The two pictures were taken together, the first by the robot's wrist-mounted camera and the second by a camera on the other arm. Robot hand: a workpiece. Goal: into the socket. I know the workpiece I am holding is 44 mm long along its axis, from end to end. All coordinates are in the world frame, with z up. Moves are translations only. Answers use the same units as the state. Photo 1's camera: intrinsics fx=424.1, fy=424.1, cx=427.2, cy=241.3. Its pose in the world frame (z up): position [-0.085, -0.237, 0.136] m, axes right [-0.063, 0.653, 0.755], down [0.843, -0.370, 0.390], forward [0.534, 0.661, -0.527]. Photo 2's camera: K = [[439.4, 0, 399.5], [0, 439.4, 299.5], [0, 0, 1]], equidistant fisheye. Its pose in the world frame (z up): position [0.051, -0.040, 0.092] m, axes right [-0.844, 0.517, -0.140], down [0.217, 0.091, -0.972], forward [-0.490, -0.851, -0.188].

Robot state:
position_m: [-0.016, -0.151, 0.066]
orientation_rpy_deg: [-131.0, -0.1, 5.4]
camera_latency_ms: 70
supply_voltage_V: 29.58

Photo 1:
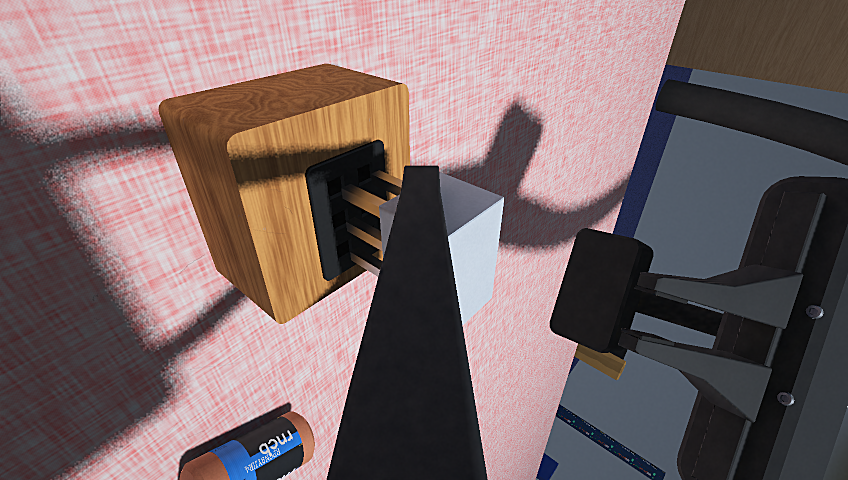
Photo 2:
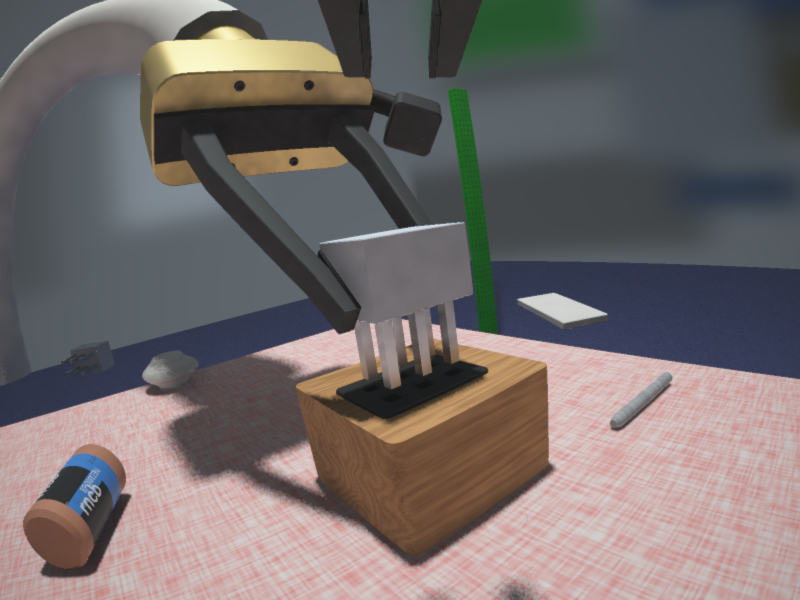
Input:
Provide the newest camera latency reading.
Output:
70 ms
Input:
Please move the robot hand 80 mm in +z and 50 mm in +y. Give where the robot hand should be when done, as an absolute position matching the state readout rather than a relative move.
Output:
[-0.016, -0.101, 0.146]
